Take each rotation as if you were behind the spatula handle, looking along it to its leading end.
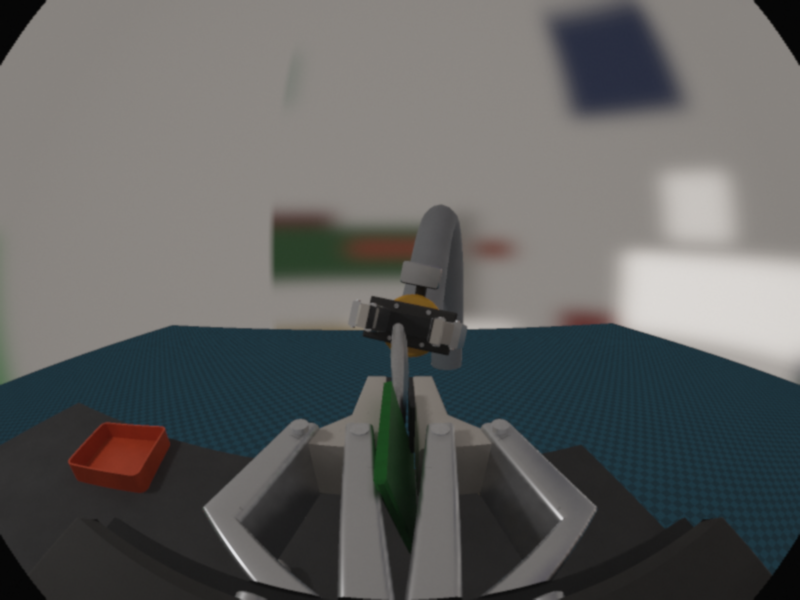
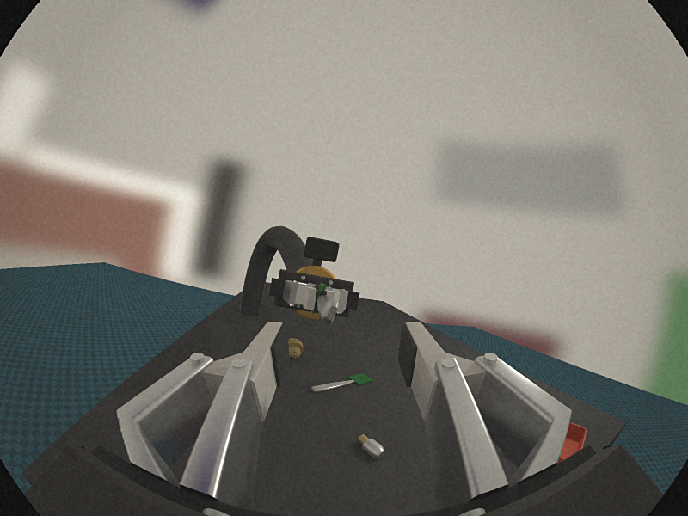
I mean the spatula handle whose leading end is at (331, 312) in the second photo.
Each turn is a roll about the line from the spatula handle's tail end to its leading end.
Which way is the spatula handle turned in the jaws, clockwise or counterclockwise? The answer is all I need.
Counterclockwise
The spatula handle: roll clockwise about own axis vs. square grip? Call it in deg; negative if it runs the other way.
-14
